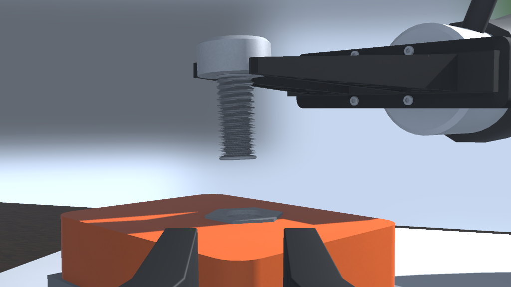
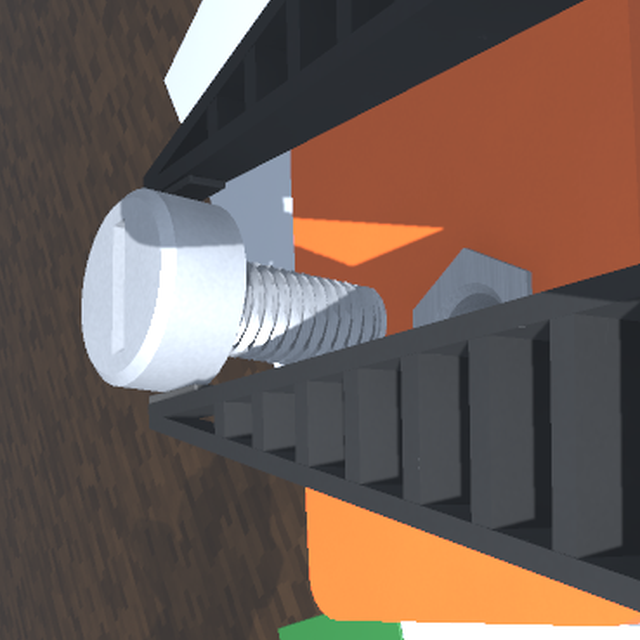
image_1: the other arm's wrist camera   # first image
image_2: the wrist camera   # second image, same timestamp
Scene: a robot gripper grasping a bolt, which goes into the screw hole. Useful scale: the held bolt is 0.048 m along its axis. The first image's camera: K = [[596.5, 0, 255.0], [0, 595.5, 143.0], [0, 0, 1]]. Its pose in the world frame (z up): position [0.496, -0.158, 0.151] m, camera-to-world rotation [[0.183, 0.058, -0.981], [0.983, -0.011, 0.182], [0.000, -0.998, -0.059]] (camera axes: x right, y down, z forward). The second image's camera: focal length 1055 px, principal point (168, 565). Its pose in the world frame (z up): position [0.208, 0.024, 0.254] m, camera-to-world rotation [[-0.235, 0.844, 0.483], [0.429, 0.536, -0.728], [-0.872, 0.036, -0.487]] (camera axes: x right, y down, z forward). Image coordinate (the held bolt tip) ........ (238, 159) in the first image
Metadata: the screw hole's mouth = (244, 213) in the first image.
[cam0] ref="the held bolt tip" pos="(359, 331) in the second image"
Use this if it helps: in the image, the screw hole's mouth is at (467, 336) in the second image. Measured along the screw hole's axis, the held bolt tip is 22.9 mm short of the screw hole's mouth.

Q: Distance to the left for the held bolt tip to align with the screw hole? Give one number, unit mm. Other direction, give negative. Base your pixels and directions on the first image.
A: -2.7

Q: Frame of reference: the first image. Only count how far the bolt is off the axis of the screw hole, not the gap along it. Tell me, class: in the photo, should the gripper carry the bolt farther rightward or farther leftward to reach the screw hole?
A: It should carry it farther rightward.

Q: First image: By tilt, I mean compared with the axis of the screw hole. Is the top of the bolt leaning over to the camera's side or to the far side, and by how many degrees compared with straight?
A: To the far side, 3 degrees.

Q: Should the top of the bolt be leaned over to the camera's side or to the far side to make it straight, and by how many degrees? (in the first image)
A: To the camera's side, 3 degrees.

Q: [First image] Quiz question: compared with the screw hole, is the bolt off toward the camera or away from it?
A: Toward it

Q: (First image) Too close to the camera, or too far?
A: Too close.

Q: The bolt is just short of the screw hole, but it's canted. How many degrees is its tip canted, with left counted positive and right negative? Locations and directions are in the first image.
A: -2°

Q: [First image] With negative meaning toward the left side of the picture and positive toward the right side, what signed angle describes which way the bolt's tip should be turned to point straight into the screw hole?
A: -2°
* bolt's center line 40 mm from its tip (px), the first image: (234, 61)
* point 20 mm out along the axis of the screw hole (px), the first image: (244, 165)
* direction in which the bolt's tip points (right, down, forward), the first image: [0.04, 1.00, 0.00]
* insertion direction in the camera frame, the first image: [0.00, 1.00, 0.06]
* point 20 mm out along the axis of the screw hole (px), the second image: (385, 329)
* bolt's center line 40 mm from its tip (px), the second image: (165, 295)
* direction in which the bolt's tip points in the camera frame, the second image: [0.87, 0.03, 0.50]
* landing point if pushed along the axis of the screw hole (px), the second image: (454, 340)
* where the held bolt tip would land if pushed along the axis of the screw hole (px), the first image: (238, 214)
